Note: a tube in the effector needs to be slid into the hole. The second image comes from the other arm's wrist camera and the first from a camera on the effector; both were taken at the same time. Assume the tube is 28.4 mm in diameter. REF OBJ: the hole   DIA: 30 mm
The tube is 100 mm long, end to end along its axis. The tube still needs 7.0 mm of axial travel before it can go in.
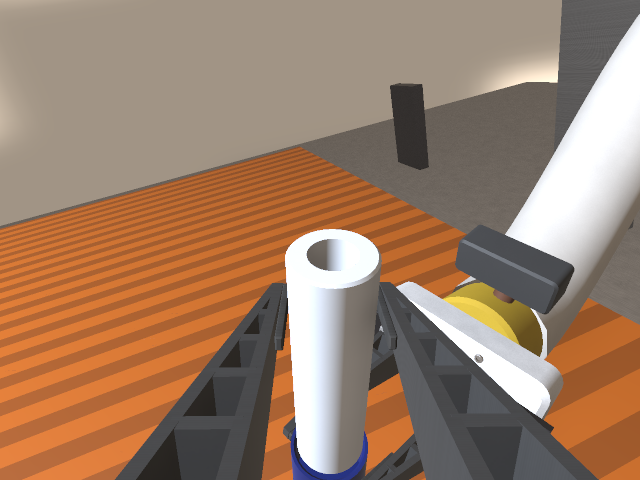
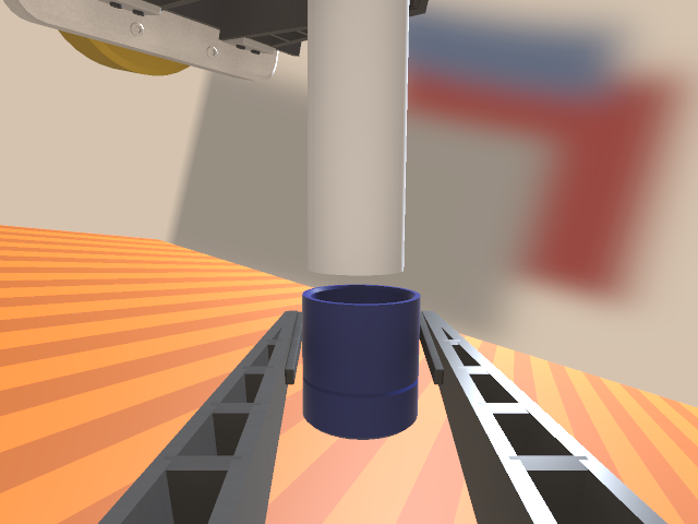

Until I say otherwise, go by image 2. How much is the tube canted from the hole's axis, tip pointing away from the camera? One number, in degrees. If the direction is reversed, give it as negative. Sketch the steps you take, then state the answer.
If it were straight, the tube would be seen about 83° from end-on
It's seen about 83° from end-on
Its tail end leans 83 - 83 = 0°
Answer: 0
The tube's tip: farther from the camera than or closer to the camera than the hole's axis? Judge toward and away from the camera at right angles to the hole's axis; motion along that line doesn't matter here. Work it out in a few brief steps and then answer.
Image 2: tip at (355, 269), hole at (361, 293)
Image 1: tip at (329, 439), hole at (329, 443)
Let g be the gap along the axis, d the offset away from image 2's camera, and s the offset to the right in image 2
s ≈ -1.7 mm
In image 2 it looks 7.1 mm out along the axis: 0.99 g + 0.17 d = 7.1
In image 1 it looks 0.2 mm across the axis (right is positive): -0.73 d - 0.68 s = 0.2
Solving: g = 6.9 mm, d = 1.3 mm
Answer: Farther
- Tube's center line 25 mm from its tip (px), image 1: (330, 405)
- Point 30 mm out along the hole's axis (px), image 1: (330, 403)
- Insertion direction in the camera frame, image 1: [0.01, 0.82, 0.57]
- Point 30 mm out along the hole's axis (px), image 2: (362, 190)
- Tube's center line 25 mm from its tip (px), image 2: (356, 183)
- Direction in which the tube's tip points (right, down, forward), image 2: [-0.01, 1.00, 0.09]
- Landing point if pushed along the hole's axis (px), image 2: (355, 292)
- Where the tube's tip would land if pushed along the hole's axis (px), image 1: (329, 448)
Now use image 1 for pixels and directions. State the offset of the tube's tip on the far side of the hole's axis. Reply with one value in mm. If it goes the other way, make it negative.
-2.2
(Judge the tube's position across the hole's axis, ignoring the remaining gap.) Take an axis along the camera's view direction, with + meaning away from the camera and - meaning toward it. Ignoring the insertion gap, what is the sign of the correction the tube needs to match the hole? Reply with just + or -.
+
